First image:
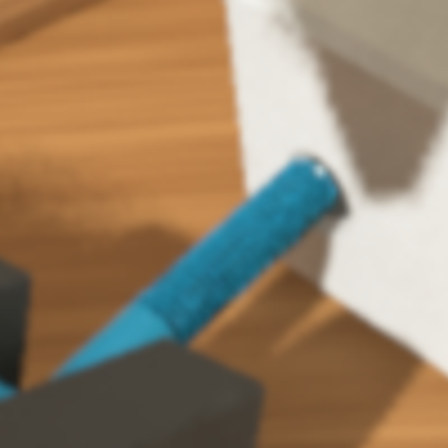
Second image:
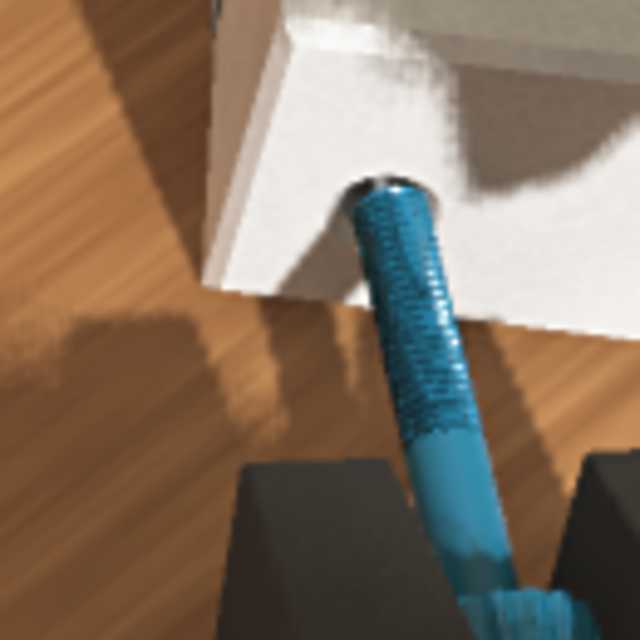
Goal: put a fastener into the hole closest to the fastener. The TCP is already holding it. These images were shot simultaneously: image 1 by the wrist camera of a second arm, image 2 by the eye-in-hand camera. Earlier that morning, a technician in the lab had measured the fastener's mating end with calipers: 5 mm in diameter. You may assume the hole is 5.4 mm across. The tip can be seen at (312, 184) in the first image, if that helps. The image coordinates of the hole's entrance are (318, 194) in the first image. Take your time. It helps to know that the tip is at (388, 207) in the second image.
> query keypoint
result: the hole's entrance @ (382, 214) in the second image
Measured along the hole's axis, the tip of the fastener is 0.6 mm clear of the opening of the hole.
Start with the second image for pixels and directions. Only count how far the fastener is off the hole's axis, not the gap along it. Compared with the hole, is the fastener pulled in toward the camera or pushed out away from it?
Pulled in
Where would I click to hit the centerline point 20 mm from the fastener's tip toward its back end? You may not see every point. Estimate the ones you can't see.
(448, 466)
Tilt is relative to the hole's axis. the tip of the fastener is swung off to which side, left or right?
left
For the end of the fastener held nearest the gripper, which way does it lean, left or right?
right
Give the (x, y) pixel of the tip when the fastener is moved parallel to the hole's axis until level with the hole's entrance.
(388, 201)
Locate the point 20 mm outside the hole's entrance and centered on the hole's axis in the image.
(382, 458)
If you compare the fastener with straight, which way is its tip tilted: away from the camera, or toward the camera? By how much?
Toward the camera, 5.8 degrees
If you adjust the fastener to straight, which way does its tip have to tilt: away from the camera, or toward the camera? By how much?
Away from the camera, 5.8 degrees
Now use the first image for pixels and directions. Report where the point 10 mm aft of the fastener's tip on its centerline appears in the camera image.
(229, 260)
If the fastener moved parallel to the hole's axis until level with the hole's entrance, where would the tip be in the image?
(318, 180)
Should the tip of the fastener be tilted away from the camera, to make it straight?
No
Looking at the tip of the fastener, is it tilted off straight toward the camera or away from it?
Away
